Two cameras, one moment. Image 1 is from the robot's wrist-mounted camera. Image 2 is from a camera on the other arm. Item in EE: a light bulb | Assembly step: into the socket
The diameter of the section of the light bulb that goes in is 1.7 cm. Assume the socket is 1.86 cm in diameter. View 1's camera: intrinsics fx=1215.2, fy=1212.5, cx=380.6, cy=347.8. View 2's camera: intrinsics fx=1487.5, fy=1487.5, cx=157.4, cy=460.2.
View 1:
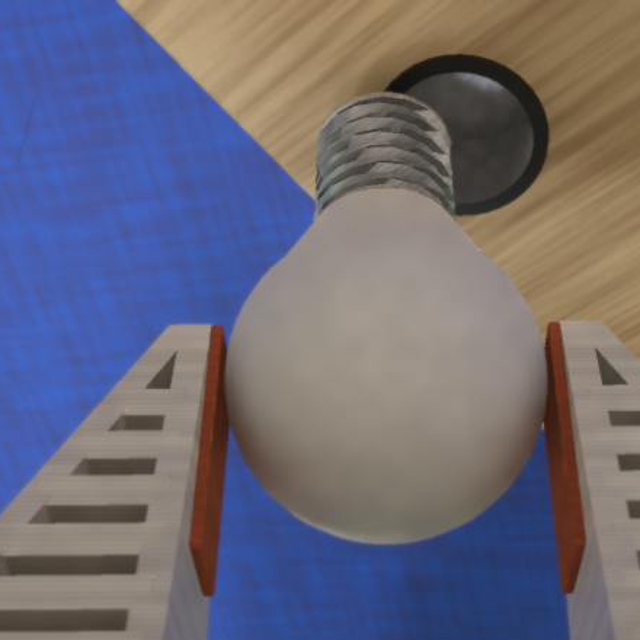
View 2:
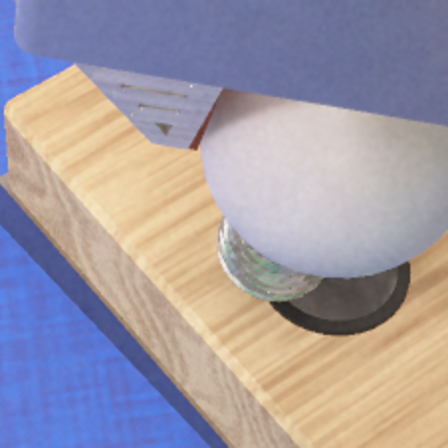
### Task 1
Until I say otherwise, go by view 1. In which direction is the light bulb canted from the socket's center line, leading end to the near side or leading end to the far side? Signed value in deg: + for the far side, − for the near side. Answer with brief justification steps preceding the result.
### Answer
Leading end at (383, 140)
50 mm back along its center line: (386, 482)
If it were straight, that would be at (317, 401)
The difference has a component of 78.4 px to the far side
At about 7.5 px/mm, that's 78.4 / 7.5 = 10.5 mm
Its tail end leans asin(10.5 / 50) = 12° that way, so its leading end points to the near side
So: -12
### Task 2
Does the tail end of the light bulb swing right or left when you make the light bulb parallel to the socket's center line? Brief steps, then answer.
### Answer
Leading end at (383, 140)
50 mm back along its center line: (386, 482)
If it were straight, that would be at (317, 401)
The difference has a component of 83.8 px right
At about 10.39 px/mm, that's 83.8 / 10.39 = 8.1 mm
Its tail end leans asin(8.1 / 50) = 9° that way, so its leading end points left
So: left
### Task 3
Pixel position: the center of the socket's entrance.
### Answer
(459, 140)
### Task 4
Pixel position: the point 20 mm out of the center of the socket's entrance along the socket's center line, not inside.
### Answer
(445, 226)
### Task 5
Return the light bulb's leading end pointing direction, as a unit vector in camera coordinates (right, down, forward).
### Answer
[0.00, -0.79, 0.62]
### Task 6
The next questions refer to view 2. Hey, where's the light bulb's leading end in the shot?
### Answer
(271, 248)
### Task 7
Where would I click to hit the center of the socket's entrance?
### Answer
(333, 266)
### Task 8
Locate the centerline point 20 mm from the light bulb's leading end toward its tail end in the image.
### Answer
(306, 193)
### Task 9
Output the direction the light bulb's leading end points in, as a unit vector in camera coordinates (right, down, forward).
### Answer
[-0.15, 0.23, 0.96]
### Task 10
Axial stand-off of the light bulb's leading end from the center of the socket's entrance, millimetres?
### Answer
2.2 mm
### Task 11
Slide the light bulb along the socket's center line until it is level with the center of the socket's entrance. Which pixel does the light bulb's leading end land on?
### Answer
(270, 257)
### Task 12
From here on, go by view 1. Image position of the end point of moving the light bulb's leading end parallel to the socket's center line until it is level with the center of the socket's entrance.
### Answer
(385, 132)
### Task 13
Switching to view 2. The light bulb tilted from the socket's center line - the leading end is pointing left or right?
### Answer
left
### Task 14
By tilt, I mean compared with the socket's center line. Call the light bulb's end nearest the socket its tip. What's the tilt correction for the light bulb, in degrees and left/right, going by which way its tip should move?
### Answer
9° right
